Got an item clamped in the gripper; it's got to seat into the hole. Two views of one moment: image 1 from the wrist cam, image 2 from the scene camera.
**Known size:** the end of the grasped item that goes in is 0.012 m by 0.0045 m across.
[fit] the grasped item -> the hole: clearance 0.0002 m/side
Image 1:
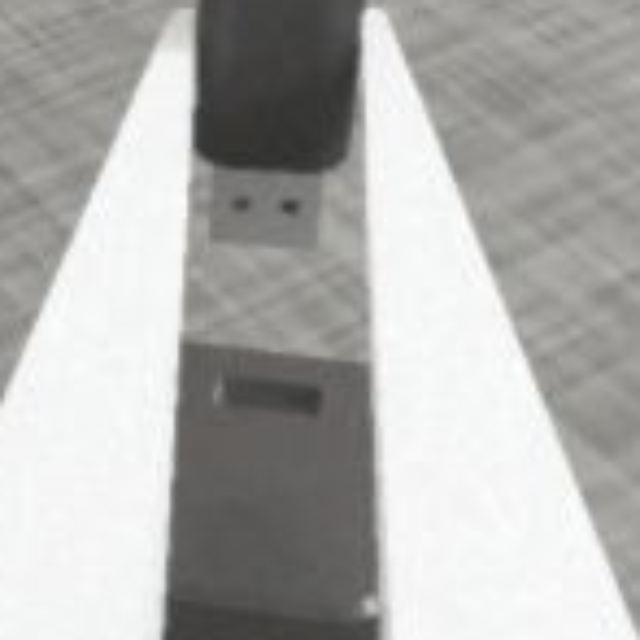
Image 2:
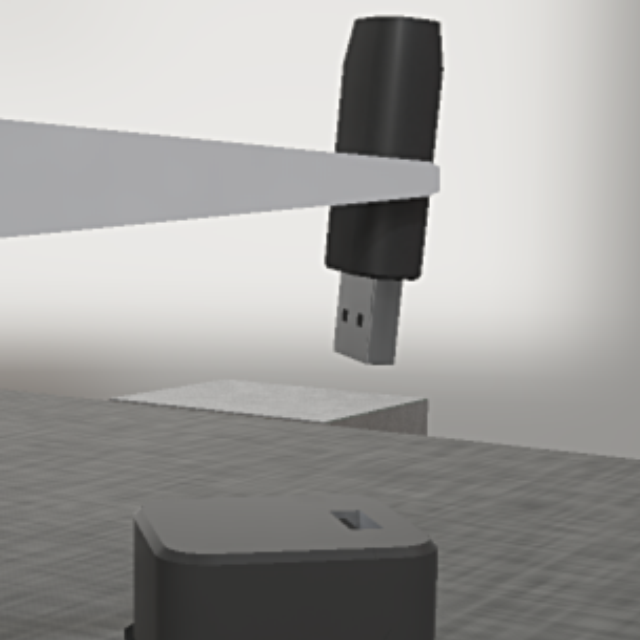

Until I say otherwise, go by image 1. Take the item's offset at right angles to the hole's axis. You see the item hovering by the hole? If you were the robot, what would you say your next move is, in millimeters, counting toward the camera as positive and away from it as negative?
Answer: +1 mm
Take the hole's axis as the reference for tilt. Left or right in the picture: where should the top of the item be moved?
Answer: Left
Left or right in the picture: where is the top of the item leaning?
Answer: Right
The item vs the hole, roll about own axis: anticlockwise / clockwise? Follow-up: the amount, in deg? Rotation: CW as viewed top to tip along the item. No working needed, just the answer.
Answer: anticlockwise, 8°
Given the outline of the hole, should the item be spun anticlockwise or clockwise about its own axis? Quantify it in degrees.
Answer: clockwise, 8°
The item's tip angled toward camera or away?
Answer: toward
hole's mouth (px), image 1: [268, 395]
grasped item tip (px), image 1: [262, 236]
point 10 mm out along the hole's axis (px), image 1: [269, 331]
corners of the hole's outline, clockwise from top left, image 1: [220, 374], [324, 387], [318, 416], [212, 403]
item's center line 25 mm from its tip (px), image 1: [277, 41]
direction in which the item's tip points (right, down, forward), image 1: [-0.04, 0.84, 0.55]
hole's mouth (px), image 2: [355, 519]
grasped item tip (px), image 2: [363, 358]
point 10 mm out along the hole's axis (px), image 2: [357, 451]
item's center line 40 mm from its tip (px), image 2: [392, 68]
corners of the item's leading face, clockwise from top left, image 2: [332, 351], [360, 352], [395, 365], [365, 364]
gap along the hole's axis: 23 mm
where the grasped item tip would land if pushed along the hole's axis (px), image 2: [358, 518]
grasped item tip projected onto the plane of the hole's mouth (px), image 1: [260, 389]
